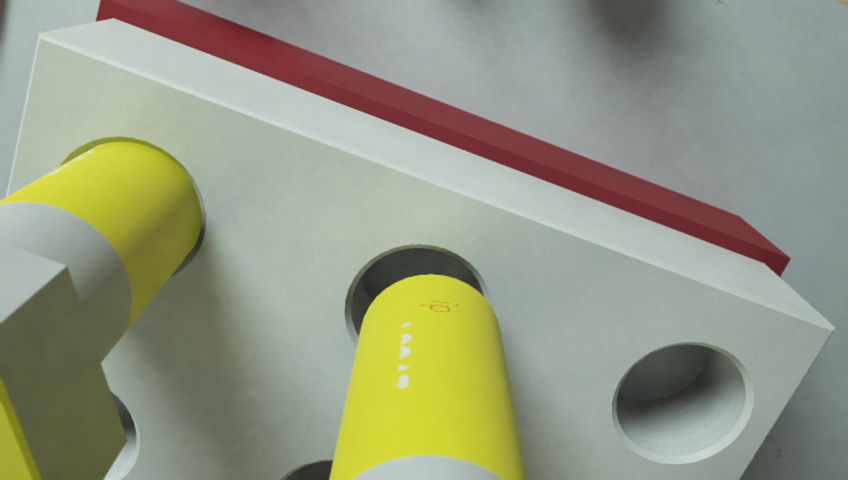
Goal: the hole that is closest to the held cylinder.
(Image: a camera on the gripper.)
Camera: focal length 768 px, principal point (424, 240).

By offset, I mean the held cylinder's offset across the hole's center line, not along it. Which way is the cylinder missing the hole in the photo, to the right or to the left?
It's missing it to the right.
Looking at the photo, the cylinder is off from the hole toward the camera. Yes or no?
No
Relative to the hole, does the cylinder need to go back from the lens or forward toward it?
Forward toward the lens, 2.0 mm.
